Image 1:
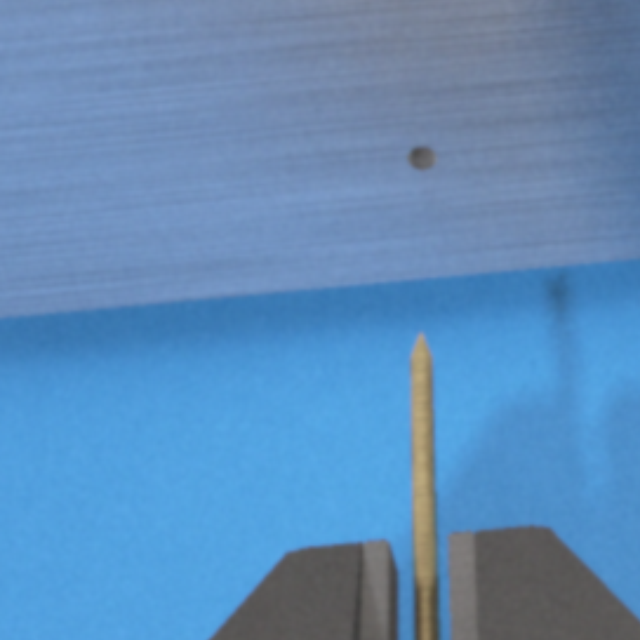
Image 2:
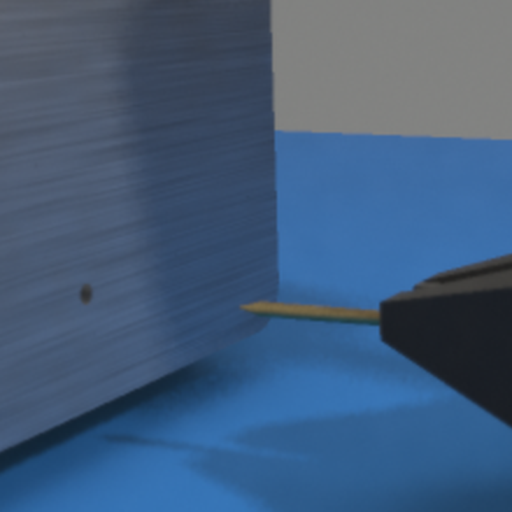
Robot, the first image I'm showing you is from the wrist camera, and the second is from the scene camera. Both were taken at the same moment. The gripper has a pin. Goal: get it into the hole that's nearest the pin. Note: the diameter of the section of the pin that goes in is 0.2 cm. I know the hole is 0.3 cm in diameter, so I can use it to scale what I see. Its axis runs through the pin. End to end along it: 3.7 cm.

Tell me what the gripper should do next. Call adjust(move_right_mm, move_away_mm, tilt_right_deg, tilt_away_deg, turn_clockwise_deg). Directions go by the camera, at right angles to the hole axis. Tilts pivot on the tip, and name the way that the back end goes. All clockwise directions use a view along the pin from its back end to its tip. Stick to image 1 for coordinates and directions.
adjust(0.4, 0.0, 0, 0, 0)
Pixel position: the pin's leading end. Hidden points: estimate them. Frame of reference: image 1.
(421, 334)
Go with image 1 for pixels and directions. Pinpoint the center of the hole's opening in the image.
(422, 158)
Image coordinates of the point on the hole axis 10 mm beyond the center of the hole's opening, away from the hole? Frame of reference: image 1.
(423, 225)
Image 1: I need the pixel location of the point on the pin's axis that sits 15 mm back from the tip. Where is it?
(423, 471)
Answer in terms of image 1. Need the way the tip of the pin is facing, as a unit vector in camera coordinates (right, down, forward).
[-0.09, -0.78, 0.62]
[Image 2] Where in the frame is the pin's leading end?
(240, 307)
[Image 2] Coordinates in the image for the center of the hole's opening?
(86, 294)
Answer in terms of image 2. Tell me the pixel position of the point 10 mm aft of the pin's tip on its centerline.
(308, 312)
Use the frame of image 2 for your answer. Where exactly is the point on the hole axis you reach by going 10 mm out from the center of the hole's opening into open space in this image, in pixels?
(149, 299)
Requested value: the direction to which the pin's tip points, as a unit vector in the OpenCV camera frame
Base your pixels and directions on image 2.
[-0.93, -0.07, 0.36]
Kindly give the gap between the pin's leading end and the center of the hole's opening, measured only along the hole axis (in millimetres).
24.2
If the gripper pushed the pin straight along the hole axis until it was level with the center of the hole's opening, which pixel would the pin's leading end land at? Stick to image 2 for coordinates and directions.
(84, 294)
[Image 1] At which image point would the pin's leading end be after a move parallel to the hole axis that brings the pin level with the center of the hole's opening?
(418, 158)
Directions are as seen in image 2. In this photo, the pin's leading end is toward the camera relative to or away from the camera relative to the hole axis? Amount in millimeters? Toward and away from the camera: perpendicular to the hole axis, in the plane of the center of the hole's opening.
0.4 mm toward
